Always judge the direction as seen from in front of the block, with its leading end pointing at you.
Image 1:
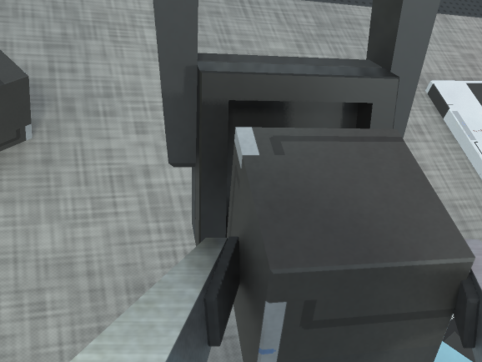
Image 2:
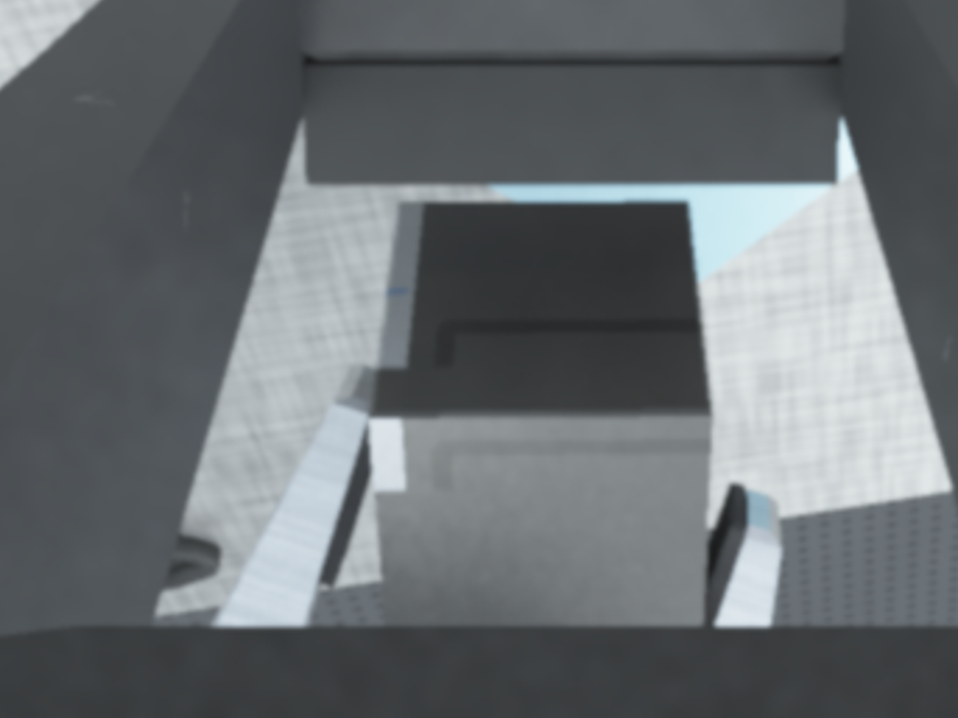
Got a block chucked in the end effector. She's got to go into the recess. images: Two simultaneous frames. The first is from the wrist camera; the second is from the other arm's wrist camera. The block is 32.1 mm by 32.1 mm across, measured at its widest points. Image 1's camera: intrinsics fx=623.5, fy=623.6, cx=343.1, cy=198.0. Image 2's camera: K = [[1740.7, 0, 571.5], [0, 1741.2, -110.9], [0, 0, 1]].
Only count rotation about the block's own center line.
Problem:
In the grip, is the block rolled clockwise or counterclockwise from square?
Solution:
Counterclockwise
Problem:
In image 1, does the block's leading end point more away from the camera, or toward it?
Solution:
Away
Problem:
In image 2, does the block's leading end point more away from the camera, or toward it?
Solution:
Toward
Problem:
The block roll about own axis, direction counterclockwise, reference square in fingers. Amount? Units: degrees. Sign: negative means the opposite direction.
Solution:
10
